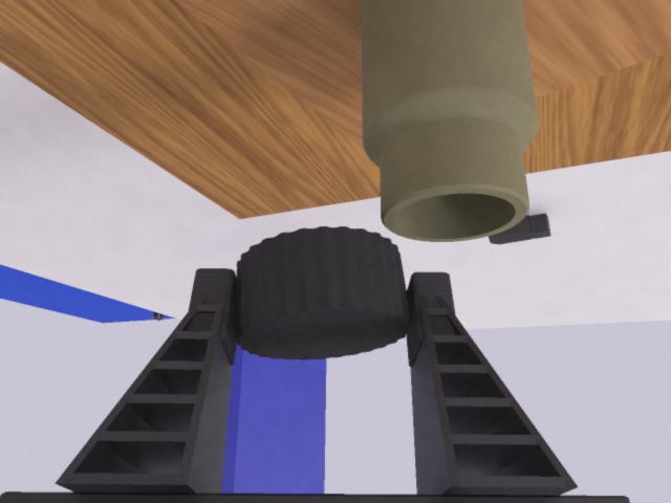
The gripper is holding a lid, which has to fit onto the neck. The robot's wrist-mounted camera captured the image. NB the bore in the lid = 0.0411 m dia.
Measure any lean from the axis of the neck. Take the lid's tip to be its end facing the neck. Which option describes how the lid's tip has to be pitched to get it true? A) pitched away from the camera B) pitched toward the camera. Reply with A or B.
B

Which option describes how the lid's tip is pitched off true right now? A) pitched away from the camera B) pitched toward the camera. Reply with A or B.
A

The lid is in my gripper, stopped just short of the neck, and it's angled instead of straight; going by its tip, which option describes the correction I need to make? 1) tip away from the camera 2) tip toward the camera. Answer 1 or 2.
2

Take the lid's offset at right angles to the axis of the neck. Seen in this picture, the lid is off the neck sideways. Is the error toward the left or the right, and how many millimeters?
Toward the left, 37 mm

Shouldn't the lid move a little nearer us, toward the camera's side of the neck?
Yes

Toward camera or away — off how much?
2 mm away from the camera.

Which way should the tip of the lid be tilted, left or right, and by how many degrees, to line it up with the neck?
Right, 7 degrees

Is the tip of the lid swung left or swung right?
It's swung left.
